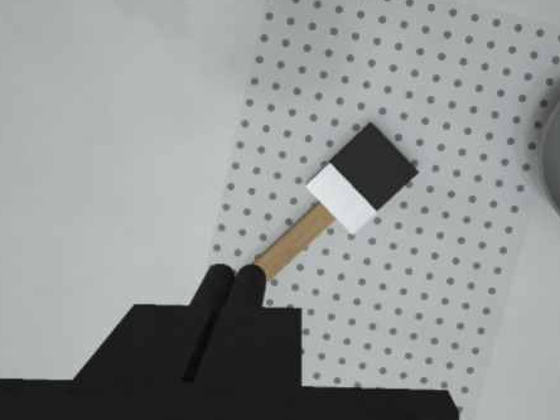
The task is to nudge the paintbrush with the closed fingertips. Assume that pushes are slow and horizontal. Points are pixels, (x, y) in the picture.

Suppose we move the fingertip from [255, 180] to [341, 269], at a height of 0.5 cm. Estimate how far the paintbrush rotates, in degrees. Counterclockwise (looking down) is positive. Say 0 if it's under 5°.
40
